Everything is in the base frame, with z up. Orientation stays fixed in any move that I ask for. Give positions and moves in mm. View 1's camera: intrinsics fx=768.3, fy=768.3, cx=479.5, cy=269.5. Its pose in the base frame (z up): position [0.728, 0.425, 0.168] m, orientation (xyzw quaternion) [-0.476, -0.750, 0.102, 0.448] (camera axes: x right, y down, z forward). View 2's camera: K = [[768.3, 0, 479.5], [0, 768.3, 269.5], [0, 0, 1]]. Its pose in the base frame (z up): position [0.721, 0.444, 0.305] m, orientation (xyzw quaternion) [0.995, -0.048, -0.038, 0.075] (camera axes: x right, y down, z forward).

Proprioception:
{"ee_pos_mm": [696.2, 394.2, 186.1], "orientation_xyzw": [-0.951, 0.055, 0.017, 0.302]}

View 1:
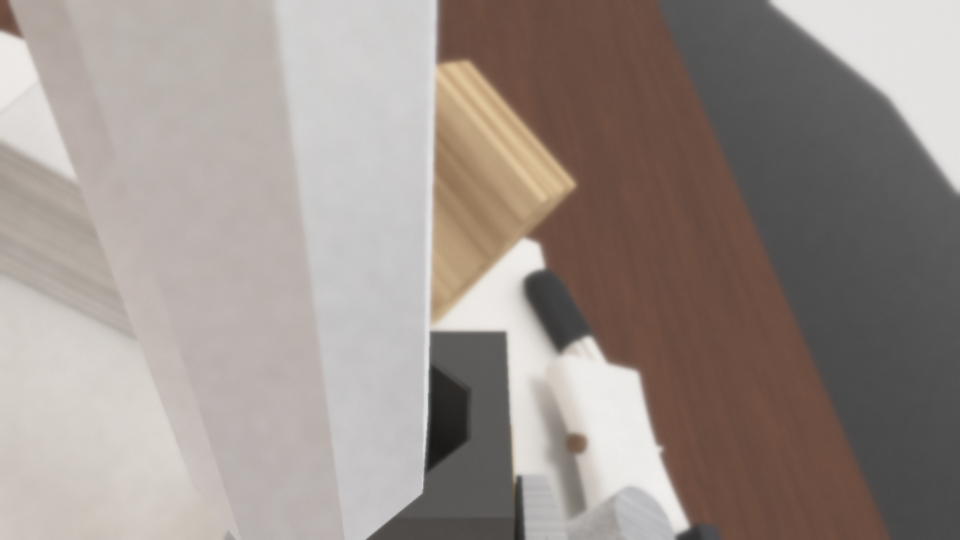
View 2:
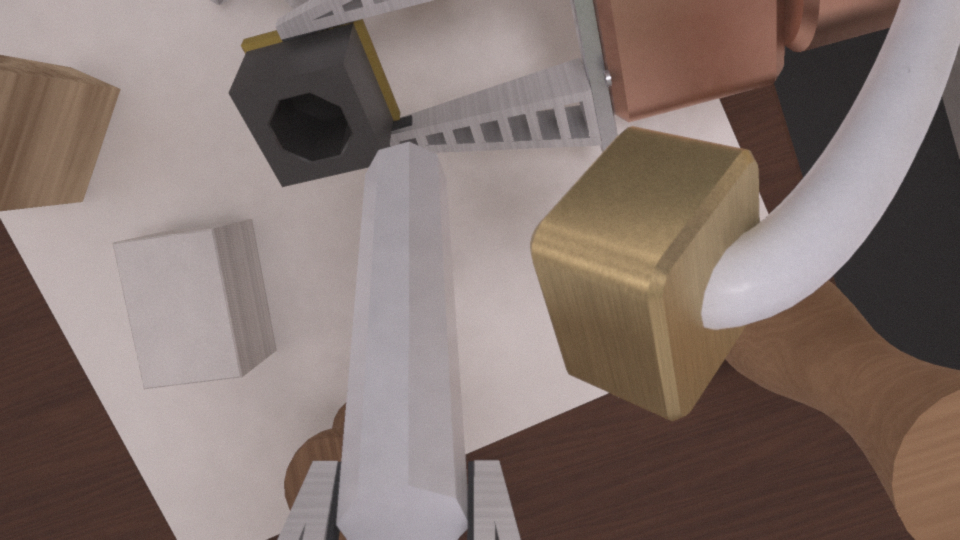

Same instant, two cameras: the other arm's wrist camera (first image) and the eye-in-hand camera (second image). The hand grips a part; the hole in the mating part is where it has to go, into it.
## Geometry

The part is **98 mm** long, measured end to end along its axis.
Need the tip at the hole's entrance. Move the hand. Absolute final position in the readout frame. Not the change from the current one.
[665.9, 409.8, 159.2]
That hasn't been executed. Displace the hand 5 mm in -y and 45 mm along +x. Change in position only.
[45.0, -5.0, 0.0]
